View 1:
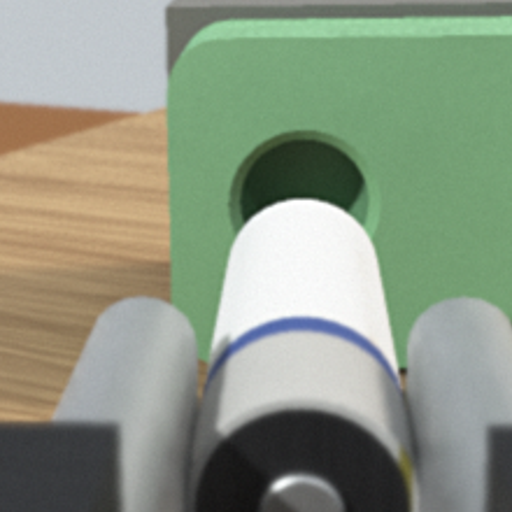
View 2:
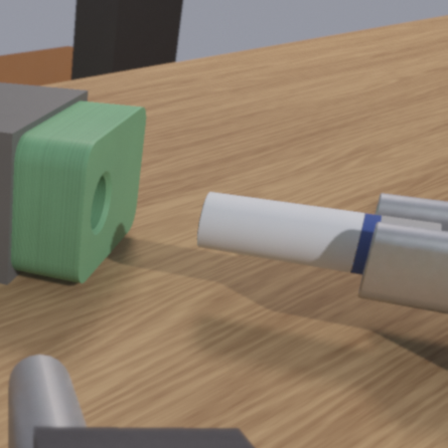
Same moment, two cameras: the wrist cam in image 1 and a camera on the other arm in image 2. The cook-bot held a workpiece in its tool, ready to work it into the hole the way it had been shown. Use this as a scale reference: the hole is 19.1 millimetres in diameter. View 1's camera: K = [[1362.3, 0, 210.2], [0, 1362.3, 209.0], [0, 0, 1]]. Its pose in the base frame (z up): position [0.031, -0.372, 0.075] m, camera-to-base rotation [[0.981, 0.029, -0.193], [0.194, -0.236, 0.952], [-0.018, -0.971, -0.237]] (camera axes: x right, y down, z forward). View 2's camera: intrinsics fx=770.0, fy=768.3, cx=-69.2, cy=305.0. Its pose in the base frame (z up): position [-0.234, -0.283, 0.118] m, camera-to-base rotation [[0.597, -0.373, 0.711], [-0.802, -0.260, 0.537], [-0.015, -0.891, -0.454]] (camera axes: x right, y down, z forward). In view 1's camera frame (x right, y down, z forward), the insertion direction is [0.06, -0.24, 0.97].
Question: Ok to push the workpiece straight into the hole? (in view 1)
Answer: Yes. It's lined up and straight, so slide it straight in.
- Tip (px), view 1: (302, 271)
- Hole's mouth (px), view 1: (304, 204)
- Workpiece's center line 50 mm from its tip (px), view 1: (302, 432)
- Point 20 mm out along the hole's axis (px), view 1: (304, 240)
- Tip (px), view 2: (203, 219)
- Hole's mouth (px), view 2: (101, 203)
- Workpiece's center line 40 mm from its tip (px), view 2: (338, 240)
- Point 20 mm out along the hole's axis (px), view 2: (159, 212)
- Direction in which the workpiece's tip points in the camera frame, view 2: [-0.87, -0.21, 0.44]
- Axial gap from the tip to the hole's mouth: 34.6 mm
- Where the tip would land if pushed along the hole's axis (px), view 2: (101, 203)
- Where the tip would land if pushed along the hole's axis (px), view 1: (302, 205)
